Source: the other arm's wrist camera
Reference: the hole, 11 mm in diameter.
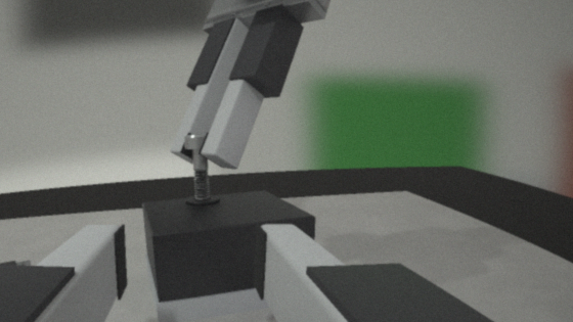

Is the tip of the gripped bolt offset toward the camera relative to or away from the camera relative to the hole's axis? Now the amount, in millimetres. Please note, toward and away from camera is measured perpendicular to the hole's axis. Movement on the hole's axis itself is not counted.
Can't tell exactly from this view: probably between 11.0 mm toward and 3.0 mm away. A closer look or another angle would help.
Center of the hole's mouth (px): (202, 198)
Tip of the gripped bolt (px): (202, 198)
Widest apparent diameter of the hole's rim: 16 px
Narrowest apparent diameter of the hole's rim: 4 px
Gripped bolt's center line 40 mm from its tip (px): (199, 138)
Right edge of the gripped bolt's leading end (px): (209, 197)
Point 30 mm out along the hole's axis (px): (200, 153)
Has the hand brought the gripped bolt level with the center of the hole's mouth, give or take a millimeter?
Yes
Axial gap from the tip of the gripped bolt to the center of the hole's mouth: 0.2 mm
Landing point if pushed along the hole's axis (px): (202, 198)
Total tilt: 0 deg
